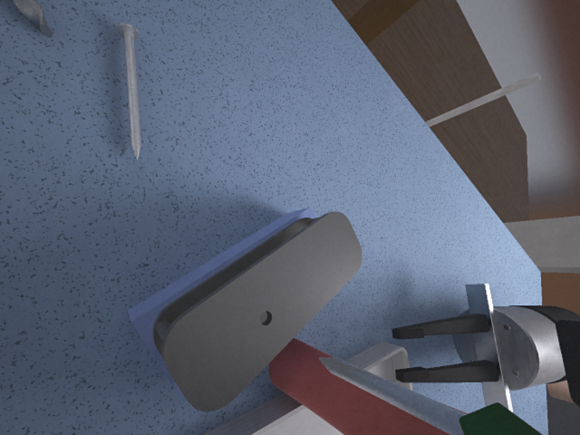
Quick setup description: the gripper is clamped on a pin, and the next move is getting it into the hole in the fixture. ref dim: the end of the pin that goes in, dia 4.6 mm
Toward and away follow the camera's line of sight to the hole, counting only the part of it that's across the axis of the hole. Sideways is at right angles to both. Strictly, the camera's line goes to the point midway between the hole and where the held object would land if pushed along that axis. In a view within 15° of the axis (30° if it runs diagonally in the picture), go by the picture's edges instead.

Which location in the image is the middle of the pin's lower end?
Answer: (319, 358)

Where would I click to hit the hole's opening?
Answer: (266, 318)

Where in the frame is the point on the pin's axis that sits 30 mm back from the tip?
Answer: (403, 398)

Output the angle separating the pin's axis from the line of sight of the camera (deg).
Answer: 45 deg

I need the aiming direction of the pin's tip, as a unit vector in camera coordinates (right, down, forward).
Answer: [-0.57, 0.14, 0.81]

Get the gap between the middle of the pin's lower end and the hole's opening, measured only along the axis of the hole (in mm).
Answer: 22.2 mm

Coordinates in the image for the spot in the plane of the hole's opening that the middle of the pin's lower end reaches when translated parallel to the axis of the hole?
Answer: (282, 341)

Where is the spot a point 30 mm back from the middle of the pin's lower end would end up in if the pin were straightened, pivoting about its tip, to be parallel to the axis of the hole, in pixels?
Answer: (403, 398)

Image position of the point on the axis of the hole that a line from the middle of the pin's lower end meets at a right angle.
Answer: (300, 331)

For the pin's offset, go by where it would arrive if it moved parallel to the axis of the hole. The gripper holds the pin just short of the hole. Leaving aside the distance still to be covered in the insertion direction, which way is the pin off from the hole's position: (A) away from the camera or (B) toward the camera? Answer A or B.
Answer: A

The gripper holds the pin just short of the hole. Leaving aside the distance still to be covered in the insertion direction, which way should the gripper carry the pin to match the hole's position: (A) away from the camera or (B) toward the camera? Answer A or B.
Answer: B

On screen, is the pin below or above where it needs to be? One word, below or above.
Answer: below

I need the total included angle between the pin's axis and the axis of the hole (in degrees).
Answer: 0 deg
